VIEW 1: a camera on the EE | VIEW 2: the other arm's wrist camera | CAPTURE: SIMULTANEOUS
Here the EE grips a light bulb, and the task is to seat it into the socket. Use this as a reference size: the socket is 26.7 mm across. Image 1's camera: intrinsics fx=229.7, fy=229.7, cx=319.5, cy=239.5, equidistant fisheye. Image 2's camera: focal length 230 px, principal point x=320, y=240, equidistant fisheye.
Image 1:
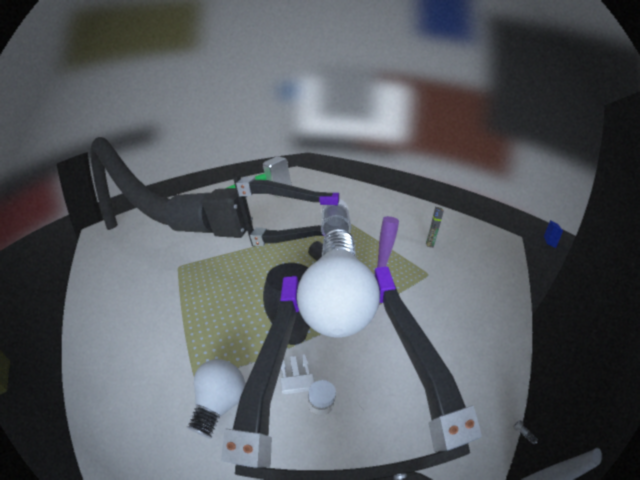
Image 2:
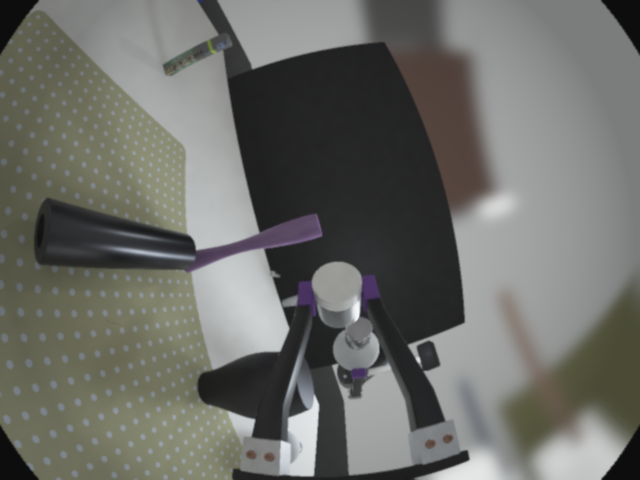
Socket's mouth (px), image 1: x=336, y=228
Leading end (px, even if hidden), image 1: x=338, y=241
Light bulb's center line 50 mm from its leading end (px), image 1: x=338, y=287
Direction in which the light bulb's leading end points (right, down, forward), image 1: [0.07, -0.61, 0.79]
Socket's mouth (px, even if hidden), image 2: x=339, y=309
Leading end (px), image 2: x=359, y=327
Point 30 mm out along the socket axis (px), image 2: x=340, y=325
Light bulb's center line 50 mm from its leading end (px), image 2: x=356, y=346
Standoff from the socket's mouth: 45 mm
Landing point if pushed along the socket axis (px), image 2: x=361, y=305
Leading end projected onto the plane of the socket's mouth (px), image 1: x=337, y=214
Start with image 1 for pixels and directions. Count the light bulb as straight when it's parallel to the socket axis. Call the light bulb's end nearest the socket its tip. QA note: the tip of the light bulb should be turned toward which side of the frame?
Left
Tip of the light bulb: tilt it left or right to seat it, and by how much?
Left by 2°
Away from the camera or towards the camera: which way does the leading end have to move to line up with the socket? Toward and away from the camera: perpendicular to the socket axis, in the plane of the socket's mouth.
Away
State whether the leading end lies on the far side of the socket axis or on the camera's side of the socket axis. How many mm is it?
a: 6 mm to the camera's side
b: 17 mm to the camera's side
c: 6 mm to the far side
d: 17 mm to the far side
b
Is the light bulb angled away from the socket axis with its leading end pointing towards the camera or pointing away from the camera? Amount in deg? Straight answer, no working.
Towards, 1 degree
